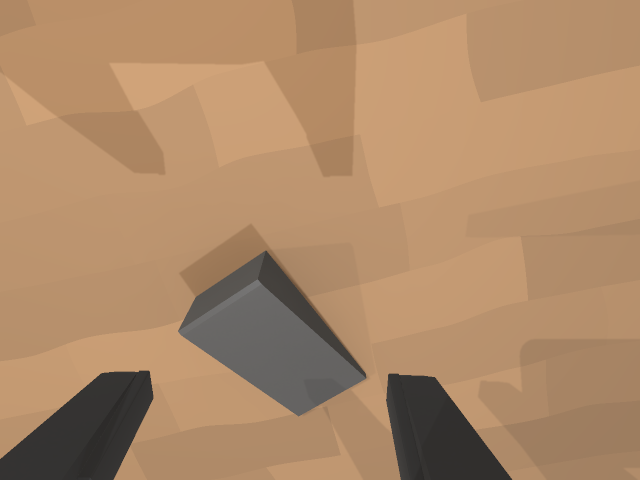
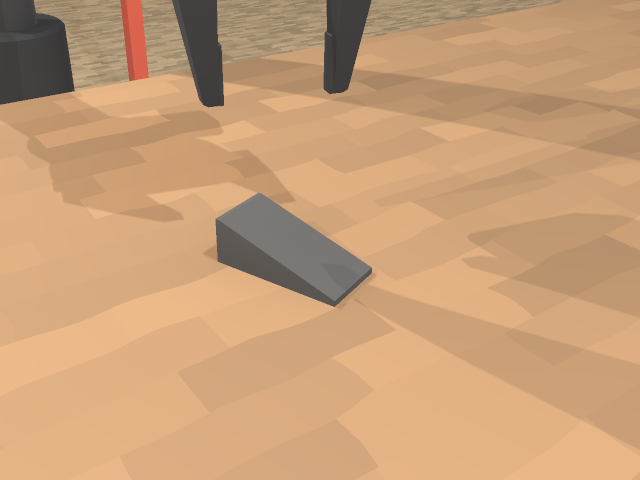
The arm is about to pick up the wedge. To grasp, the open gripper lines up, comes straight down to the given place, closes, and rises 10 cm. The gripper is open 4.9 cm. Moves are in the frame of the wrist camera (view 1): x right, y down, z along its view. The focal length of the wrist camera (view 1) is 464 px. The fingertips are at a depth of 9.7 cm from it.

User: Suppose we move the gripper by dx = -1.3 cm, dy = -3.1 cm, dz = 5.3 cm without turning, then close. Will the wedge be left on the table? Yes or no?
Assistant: Yes

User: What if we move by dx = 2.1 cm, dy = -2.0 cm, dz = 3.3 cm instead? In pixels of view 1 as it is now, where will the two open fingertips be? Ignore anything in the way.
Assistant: [270, 274] and [445, 277]

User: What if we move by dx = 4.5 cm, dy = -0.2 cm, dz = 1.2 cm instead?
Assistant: [360, 359] and [569, 362]

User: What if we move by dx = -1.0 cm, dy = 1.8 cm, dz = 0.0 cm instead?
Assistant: [105, 470] and [340, 473]

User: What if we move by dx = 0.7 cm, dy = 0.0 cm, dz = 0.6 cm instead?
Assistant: [191, 374] and [412, 377]
